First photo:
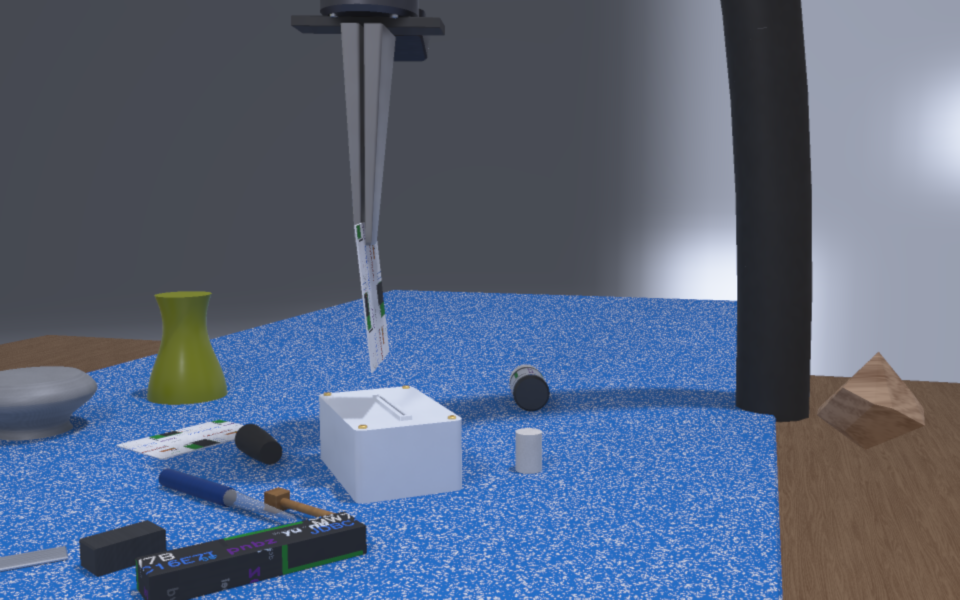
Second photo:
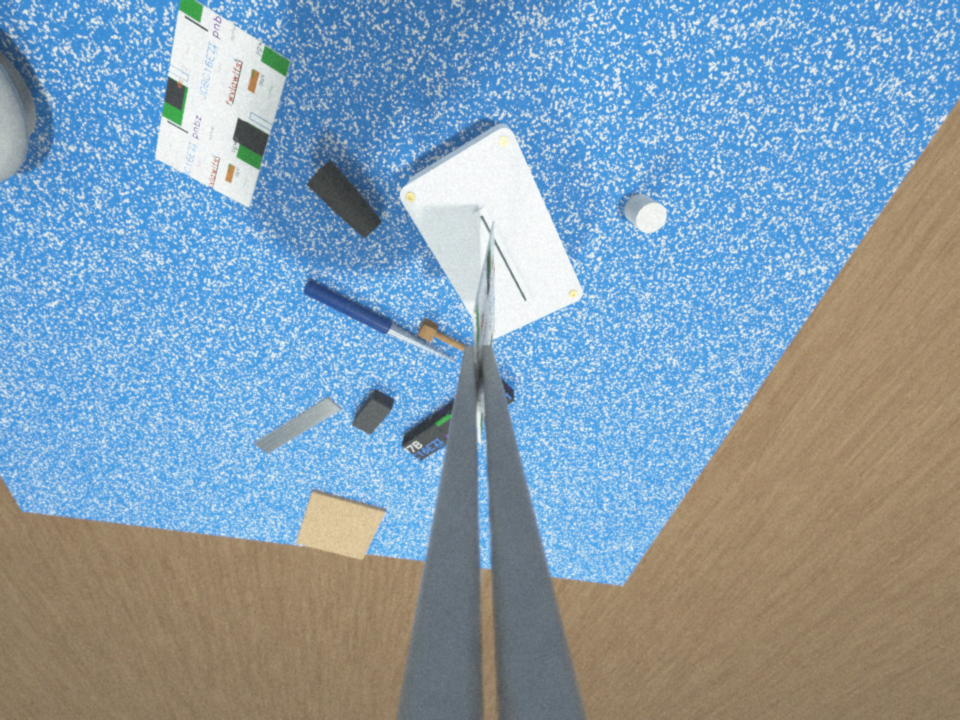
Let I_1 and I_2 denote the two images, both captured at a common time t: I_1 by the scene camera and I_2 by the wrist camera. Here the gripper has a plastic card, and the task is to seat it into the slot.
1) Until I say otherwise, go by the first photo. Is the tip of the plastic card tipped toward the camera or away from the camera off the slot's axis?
Away
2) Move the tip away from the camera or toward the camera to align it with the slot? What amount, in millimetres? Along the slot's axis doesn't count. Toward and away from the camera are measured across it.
2.7 mm toward
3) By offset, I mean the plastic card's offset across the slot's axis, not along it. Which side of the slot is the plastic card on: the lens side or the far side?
the far side
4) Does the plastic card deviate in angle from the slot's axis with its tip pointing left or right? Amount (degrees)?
5 degrees right
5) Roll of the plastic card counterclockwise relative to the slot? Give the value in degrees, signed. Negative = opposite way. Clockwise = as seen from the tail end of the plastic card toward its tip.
-27
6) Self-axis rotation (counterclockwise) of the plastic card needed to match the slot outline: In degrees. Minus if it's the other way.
27
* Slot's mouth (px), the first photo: (391, 404)
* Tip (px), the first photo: (380, 362)
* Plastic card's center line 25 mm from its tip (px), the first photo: (376, 321)
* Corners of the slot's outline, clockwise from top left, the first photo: (378, 395), (380, 395), (405, 414), (403, 414)
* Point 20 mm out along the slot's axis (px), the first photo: (390, 372)
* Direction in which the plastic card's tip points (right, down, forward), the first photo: [0.09, 0.98, 0.17]
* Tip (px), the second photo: (493, 275)
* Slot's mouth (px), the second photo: (504, 260)
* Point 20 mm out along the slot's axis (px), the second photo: (506, 274)
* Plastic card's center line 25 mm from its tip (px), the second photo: (490, 299)
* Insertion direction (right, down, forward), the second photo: [0.01, -0.53, 0.85]
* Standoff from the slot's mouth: 26.2 mm
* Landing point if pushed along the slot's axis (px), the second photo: (493, 258)
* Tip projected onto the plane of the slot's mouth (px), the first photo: (381, 404)
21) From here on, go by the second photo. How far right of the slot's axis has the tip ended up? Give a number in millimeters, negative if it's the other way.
-6.3
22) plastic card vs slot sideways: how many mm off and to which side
6.3 mm, left
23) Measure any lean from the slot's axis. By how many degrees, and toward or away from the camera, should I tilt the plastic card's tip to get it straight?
3 degrees, away from the camera.
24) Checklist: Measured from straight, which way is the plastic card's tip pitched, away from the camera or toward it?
The tip is pitched 3° toward the camera.
